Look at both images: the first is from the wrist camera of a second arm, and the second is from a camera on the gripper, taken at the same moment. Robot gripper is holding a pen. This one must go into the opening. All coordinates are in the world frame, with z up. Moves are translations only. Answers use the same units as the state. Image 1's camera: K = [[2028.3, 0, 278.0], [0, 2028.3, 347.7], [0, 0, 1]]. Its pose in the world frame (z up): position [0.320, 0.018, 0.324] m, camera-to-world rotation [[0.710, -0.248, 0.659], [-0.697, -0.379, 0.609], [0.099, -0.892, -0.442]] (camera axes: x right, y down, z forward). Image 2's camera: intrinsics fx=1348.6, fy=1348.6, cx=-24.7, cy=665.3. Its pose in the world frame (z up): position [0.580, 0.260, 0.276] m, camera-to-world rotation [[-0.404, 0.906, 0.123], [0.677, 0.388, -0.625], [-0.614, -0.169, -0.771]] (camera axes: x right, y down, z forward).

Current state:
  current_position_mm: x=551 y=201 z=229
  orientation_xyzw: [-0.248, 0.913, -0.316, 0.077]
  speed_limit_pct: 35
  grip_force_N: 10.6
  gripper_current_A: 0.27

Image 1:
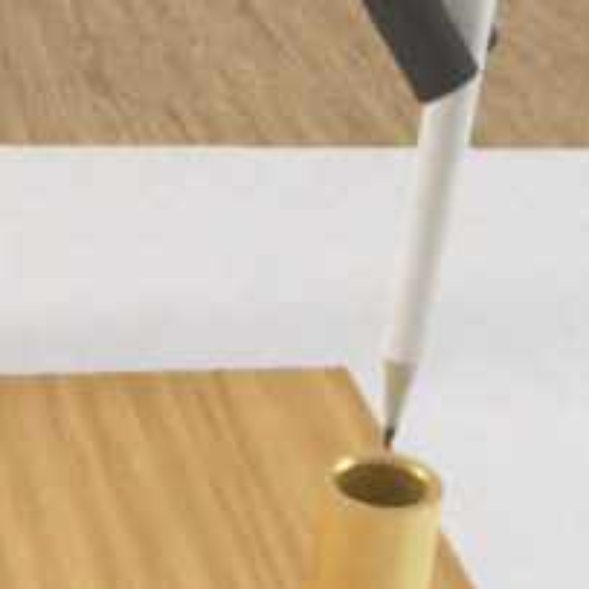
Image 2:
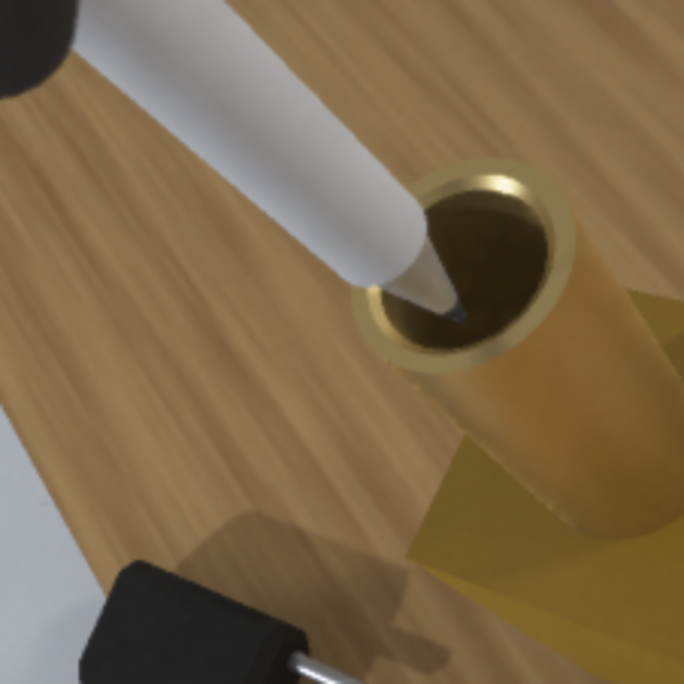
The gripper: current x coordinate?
551

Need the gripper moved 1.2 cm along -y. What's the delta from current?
x=0 y=-12 z=0

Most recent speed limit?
35%
